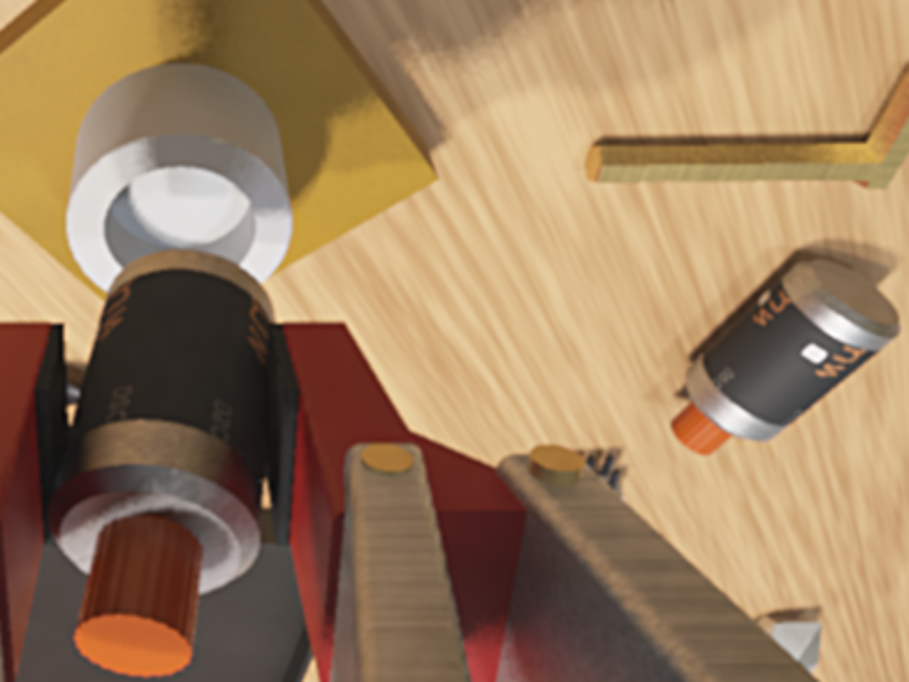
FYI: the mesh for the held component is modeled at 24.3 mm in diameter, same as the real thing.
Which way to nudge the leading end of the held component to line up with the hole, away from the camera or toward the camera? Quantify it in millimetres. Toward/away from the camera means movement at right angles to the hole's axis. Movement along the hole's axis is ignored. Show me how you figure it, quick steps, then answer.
Leading end at (190, 307), hole at (179, 231)
Gap along the axis ≈ 31.4 mm
Pushed straight in, it lands at (187, 180)
Its miss has a component of 51.2 px toward the camera
Scale that way ≈ 4.73 px/mm
Offset = 51.2 / 4.73 = 10.8 mm
=> Away, 10.8 mm

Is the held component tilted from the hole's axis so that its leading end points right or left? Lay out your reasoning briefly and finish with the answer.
Leading end at (190, 307)
50 mm back along its center line: (136, 625)
If it were straight, that would be at (199, 632)
The difference has a component of 62.4 px left
At about 9.58 px/mm, that's 62.4 / 9.58 = 6.5 mm
Its rear end leans asin(6.5 / 50) = 7° that way, so its leading end points right
=> Right

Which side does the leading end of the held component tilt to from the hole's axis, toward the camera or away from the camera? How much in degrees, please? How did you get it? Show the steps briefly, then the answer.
If it were straight, the held component would be seen about 43° from end-on
It's seen about 42° from end-on
Its rear end leans 43 - 42 = 1° toward the camera, so its leading end points away from the camera
=> Away, 1°

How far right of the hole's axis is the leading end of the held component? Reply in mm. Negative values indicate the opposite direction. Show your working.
Leading end at (190, 307), hole at (179, 231)
Gap along the axis ≈ 31.4 mm
Pushed straight in, it lands at (187, 180)
Its miss has a component of 9.1 px right
Scale that way ≈ 5.85 px/mm
Offset = 9.1 / 5.85 = 1.6 mm
=> 1.6

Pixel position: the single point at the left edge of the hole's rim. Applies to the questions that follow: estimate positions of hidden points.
(103, 233)

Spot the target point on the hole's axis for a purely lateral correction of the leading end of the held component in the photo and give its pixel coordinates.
(181, 360)
